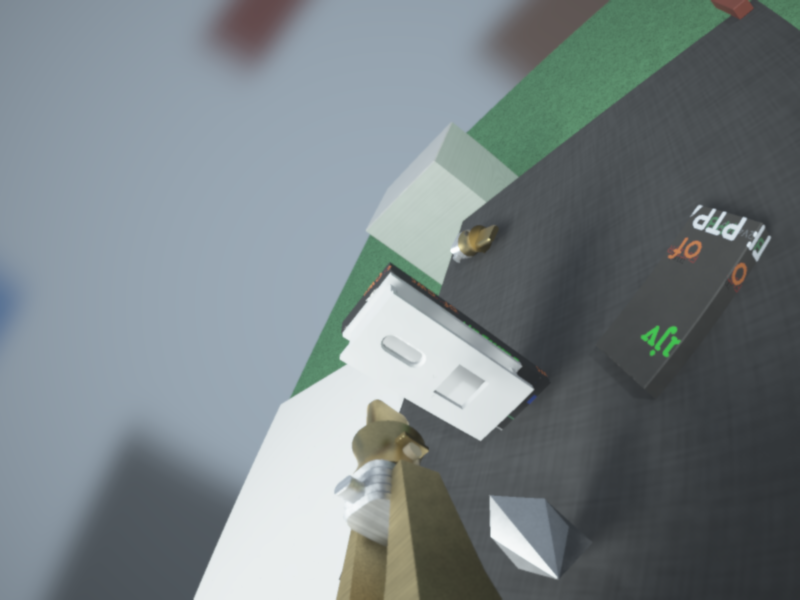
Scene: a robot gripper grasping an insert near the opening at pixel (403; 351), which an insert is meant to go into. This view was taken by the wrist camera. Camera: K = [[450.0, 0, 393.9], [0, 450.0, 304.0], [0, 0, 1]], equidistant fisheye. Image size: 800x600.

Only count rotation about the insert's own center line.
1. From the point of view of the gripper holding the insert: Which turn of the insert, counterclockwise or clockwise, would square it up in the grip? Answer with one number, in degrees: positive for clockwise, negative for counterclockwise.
-13.7
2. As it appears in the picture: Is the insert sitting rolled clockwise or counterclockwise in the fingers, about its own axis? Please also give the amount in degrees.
Clockwise, 13.7°
